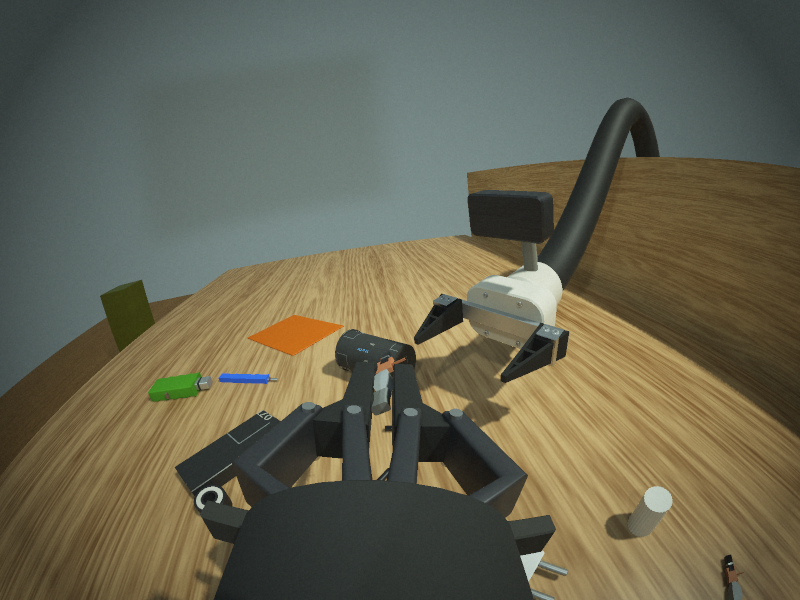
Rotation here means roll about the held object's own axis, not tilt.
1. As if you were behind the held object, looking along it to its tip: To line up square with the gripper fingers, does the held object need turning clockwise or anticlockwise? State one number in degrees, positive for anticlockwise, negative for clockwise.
-30

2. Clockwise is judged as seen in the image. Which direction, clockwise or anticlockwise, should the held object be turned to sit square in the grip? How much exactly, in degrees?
30 deg clockwise

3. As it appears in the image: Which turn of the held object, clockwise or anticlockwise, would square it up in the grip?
clockwise

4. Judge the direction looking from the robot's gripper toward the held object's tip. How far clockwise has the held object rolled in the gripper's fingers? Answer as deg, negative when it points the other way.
-30
